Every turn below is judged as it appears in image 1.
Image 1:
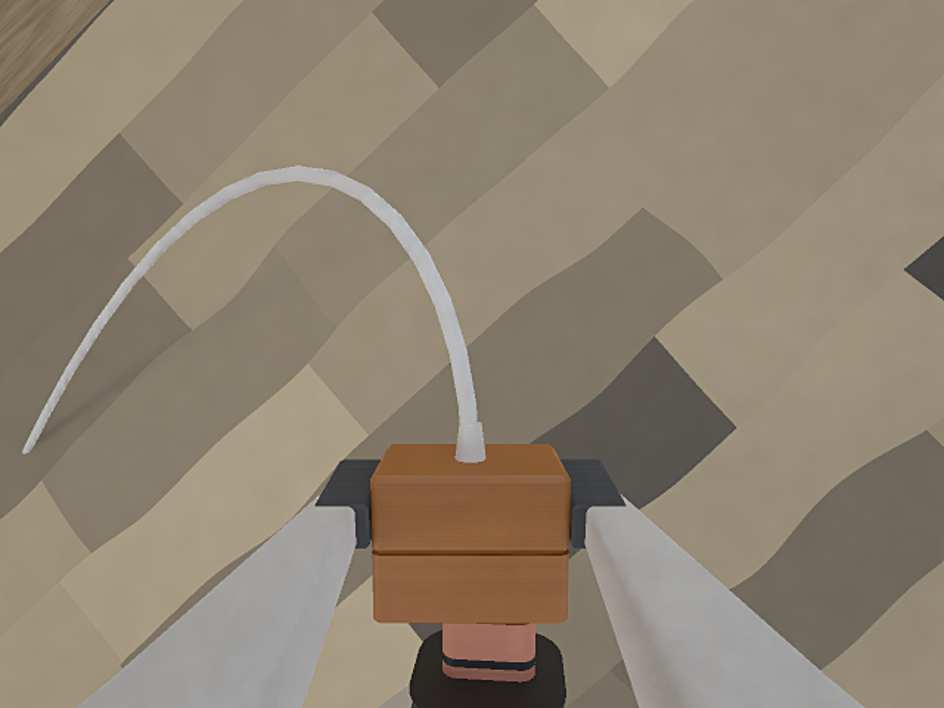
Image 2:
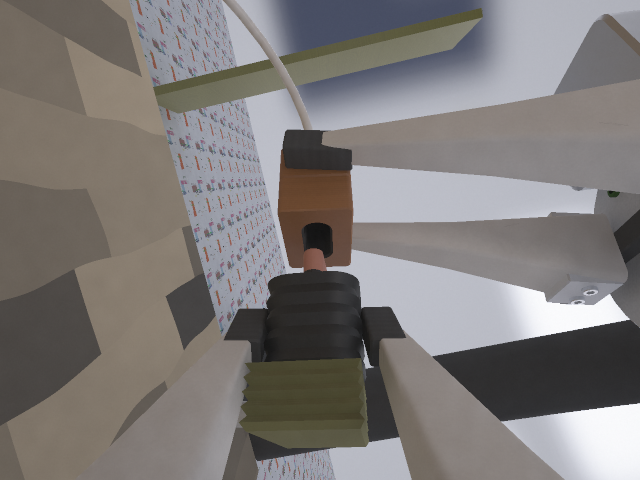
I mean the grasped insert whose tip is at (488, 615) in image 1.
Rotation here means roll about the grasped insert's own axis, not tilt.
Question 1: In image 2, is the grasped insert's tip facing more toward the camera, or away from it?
away

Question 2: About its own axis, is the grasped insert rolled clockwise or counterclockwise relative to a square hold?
clockwise
